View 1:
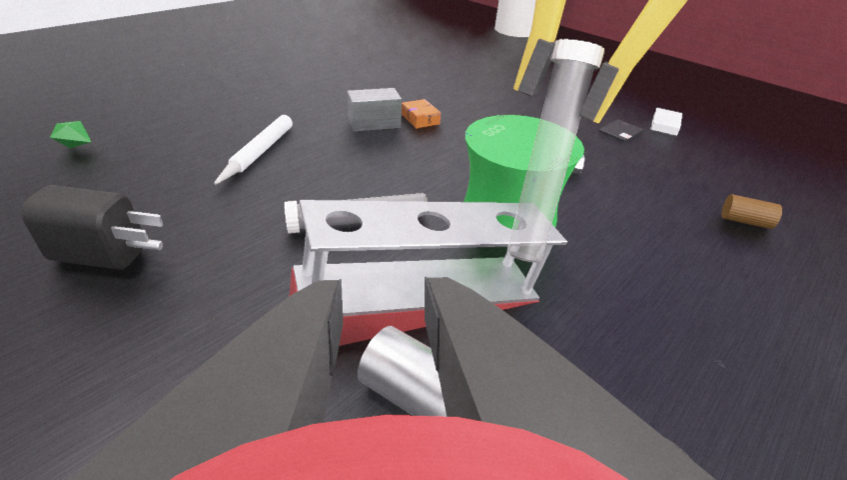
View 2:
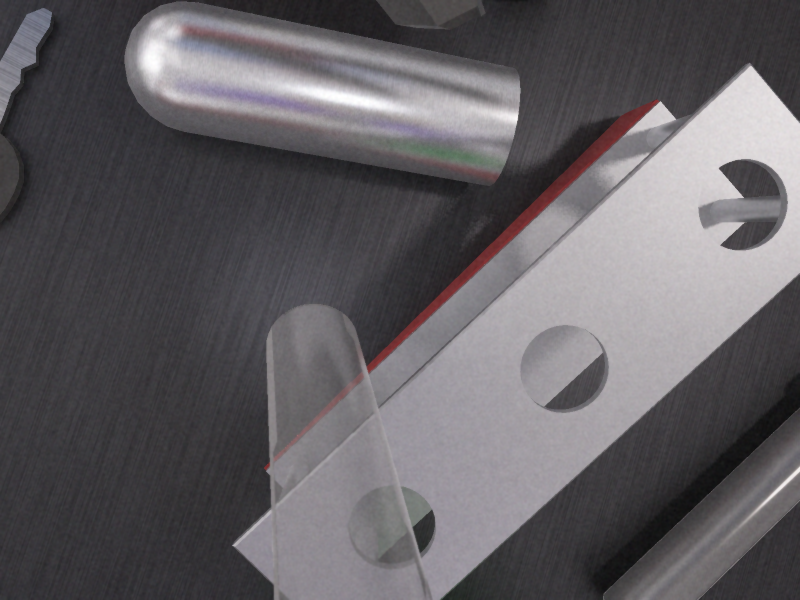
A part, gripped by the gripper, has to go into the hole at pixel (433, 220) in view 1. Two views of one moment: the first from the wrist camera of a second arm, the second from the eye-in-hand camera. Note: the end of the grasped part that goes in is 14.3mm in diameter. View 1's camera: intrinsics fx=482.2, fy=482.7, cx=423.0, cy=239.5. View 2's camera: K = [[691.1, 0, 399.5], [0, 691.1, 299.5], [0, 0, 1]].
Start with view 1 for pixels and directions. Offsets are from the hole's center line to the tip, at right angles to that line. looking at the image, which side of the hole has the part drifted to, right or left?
right

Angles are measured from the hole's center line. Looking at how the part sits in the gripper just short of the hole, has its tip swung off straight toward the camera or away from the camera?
Its tip has swung 19.8° toward the camera.

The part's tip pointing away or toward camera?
toward

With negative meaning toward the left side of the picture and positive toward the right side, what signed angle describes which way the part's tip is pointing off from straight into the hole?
+6.4°

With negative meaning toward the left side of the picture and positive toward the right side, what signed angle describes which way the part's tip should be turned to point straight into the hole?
-6.4°

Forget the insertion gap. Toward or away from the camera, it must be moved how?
Away from the camera

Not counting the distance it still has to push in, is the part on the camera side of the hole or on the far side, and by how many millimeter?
On the camera side, 11.7 mm.

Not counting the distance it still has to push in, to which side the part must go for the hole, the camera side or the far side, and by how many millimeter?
To the far side, 11.7 mm.
